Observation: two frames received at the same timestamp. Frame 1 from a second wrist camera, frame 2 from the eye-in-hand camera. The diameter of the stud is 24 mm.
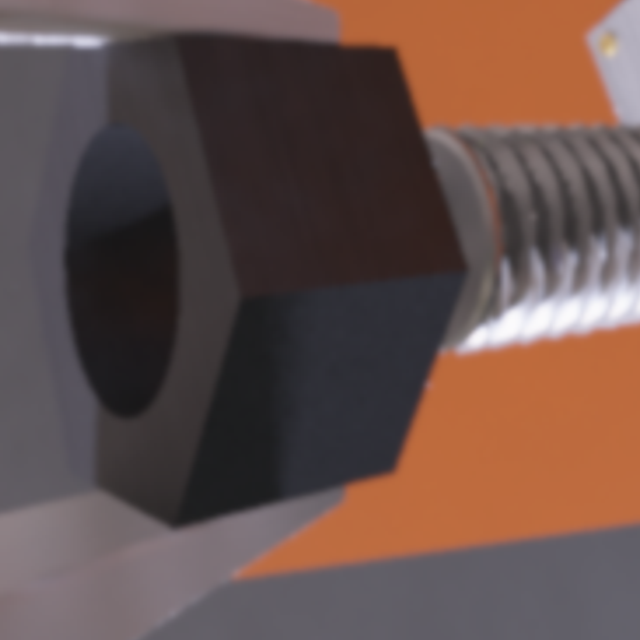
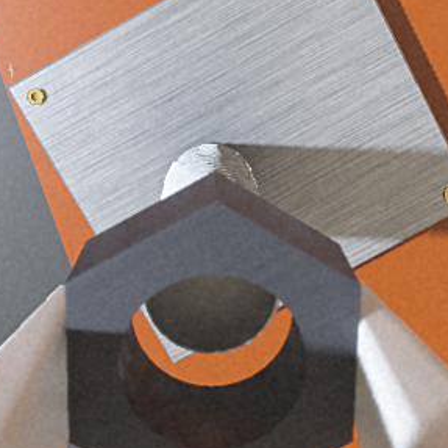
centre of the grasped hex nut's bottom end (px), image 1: (334, 249)
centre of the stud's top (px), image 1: (422, 241)
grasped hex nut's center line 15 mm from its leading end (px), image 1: (180, 263)
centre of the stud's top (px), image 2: (212, 290)
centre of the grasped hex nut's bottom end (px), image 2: (212, 311)
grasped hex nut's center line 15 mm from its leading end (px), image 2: (212, 348)
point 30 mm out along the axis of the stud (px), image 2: (213, 361)
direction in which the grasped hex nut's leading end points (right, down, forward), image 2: [-0.05, -0.21, 0.98]
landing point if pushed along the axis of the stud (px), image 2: (212, 290)
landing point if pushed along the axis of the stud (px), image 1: (422, 240)
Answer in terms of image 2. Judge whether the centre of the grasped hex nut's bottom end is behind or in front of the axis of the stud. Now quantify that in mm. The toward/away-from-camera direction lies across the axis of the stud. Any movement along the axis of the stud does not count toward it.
0 mm
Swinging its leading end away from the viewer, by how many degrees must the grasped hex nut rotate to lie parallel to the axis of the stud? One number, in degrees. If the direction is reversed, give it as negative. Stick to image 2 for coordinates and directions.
1
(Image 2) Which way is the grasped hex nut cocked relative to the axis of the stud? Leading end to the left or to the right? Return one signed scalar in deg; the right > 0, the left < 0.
0
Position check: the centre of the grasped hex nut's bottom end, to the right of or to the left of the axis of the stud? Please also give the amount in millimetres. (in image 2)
0 mm
